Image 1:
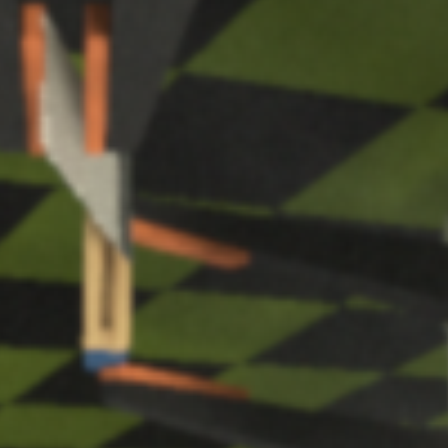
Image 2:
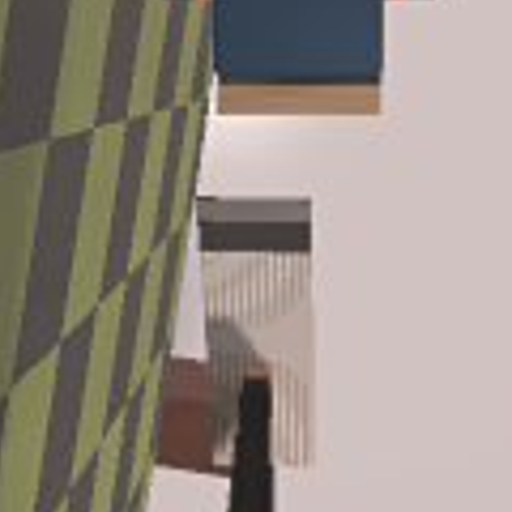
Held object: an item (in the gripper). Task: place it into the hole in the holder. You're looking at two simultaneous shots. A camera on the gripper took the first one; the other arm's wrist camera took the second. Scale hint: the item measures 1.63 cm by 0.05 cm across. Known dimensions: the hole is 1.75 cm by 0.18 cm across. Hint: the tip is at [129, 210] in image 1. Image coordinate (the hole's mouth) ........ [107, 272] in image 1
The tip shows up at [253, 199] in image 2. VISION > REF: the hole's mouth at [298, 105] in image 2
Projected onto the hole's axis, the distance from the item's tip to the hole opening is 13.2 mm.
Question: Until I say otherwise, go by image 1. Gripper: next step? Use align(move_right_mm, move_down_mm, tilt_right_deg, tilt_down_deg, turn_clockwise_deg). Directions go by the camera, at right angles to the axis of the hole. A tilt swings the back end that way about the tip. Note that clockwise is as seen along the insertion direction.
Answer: align(-3.1, 6.3, 11, 0, 3)
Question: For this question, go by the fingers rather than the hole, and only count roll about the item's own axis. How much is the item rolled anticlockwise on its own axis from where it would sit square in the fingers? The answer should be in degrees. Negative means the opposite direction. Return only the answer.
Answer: +1
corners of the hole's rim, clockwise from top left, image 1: [102, 217], [114, 217], [112, 328], [101, 327]
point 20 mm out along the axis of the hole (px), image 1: [109, 240]
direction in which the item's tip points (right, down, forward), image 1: [0.22, 0.25, 0.94]
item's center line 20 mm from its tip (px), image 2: [257, 300]
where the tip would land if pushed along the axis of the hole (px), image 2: [252, 115]
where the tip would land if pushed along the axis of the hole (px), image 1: [126, 233]
